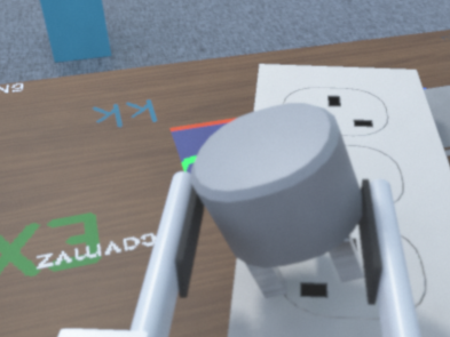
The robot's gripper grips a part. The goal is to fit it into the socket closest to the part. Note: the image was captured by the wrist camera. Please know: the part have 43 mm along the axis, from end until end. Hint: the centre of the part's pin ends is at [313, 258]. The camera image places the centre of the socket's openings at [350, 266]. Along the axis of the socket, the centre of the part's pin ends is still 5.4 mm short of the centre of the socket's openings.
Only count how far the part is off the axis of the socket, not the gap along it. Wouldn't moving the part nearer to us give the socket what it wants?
No

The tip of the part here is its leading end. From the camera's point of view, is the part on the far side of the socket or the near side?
The near side

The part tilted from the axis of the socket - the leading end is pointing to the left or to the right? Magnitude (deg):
20.5° right

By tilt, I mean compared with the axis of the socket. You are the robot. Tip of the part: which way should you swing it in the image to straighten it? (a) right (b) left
b

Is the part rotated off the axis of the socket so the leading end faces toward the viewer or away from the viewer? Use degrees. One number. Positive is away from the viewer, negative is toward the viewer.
4.8

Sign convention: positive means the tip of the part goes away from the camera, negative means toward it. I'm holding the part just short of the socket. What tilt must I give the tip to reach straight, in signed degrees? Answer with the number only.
-4.8

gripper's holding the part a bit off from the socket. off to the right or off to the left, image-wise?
to the left
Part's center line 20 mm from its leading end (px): [291, 210]
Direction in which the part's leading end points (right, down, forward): [0.33, 0.72, 0.61]
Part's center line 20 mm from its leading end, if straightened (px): [318, 205]
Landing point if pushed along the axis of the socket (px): [312, 270]
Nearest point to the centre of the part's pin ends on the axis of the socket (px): [352, 254]
